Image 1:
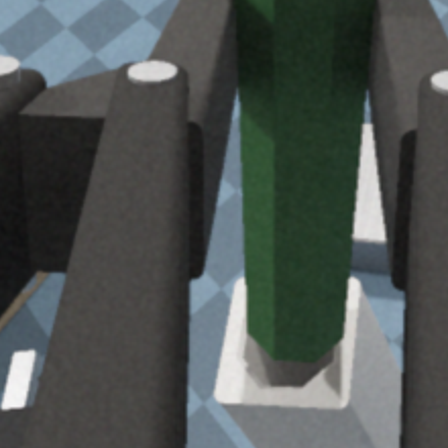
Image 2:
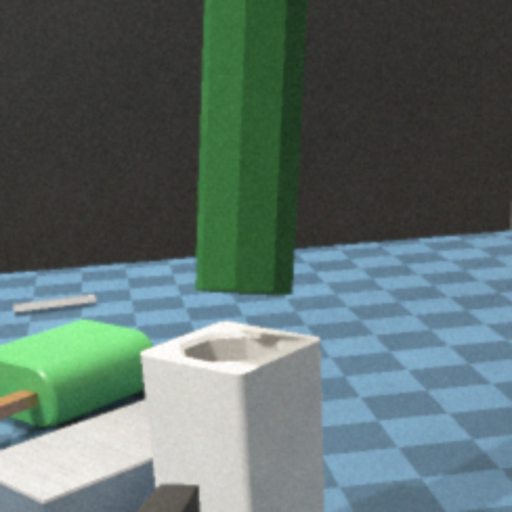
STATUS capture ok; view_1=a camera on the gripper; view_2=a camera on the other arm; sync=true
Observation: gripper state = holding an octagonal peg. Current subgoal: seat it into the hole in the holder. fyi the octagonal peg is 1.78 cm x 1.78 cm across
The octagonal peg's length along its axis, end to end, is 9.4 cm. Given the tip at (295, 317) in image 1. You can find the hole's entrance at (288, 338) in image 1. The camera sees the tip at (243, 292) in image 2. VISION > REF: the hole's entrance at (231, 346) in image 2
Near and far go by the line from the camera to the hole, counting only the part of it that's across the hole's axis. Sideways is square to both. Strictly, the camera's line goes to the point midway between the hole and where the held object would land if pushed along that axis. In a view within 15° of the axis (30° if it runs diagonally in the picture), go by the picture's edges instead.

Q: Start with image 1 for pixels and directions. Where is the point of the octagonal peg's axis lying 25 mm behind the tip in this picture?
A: (297, 236)

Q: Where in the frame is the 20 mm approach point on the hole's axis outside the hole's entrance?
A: (256, 287)

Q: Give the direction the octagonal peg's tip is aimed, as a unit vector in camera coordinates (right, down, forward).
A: [0.04, 0.74, 0.67]

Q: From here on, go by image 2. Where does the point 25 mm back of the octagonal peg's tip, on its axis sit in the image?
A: (249, 157)

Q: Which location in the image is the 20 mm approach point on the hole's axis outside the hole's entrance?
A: (224, 242)

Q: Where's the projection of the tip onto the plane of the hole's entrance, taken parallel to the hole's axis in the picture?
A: (246, 340)

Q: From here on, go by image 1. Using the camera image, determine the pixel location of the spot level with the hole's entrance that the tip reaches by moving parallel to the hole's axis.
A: (309, 341)

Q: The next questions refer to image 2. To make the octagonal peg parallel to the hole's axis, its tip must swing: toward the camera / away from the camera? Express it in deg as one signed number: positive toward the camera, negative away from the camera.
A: -16

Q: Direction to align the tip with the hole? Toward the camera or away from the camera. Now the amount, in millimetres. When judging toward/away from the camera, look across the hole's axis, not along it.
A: 3.0 mm toward

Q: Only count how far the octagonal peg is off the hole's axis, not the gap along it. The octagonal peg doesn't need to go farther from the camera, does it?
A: No, it doesn't.

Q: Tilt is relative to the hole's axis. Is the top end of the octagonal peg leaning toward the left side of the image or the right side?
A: Right side
